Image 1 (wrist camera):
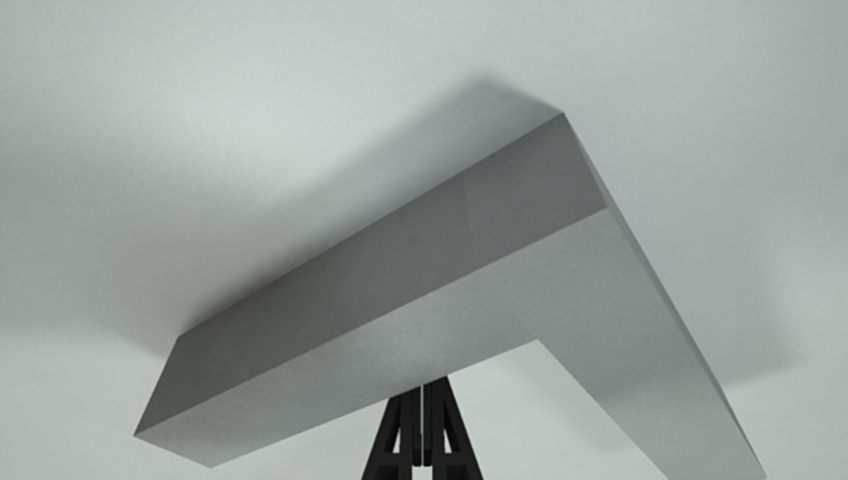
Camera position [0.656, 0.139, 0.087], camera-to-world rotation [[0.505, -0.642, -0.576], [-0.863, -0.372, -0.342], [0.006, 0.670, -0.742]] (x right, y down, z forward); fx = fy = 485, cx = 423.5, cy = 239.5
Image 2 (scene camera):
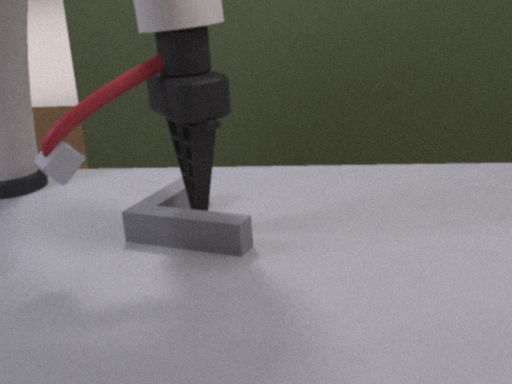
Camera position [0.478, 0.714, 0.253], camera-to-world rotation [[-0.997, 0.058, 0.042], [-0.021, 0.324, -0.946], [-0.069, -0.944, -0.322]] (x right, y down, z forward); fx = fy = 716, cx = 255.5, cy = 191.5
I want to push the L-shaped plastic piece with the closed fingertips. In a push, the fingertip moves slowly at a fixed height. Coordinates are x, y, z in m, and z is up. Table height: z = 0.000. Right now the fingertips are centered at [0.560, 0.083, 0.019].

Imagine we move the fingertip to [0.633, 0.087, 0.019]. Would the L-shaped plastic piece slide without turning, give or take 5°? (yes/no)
no
